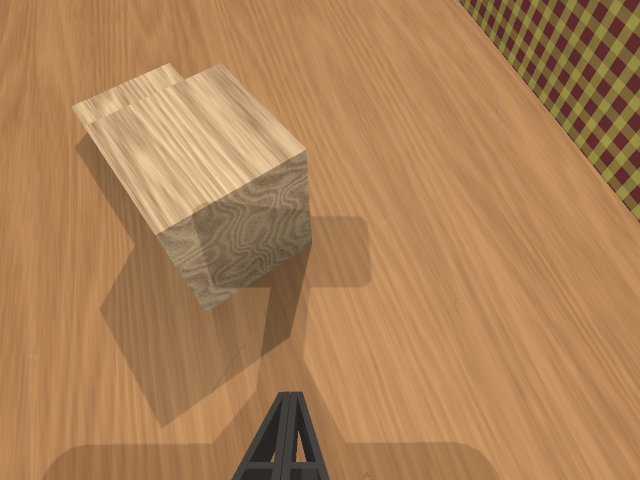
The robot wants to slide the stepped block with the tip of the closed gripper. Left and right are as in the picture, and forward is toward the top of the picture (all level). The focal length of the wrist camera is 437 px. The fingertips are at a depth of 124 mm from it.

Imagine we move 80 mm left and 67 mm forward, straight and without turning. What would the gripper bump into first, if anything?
Nothing

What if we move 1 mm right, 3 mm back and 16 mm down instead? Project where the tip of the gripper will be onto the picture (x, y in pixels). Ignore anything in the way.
(297, 427)

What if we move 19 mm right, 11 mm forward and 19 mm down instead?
(352, 383)

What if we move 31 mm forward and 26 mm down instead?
(299, 333)

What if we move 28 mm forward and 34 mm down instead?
(300, 346)
